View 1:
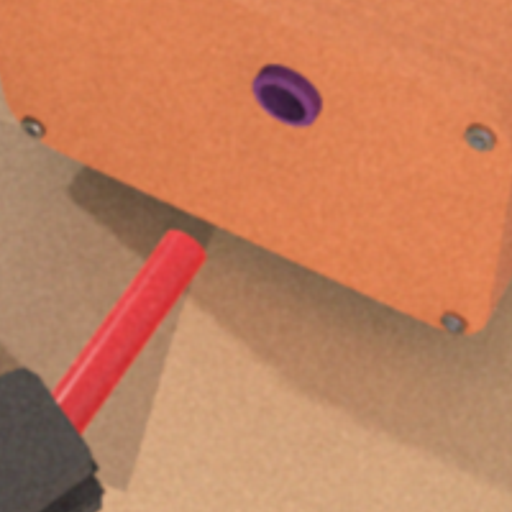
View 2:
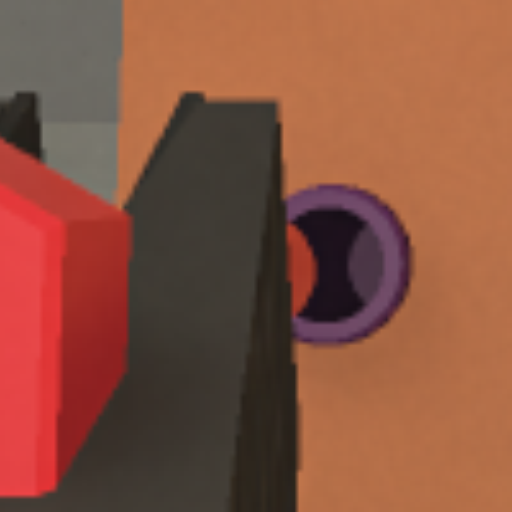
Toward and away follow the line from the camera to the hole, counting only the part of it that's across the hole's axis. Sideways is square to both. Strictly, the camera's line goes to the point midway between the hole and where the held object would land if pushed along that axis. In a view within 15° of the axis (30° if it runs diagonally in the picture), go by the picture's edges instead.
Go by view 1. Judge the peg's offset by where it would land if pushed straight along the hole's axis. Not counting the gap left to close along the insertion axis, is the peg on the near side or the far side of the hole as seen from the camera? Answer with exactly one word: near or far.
far
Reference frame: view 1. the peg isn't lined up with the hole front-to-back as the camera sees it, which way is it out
back, away from the camera
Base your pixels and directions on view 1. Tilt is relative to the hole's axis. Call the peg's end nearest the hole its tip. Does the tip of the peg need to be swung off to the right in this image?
No.
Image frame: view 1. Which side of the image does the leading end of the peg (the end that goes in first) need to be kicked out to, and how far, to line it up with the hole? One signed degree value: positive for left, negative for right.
2°
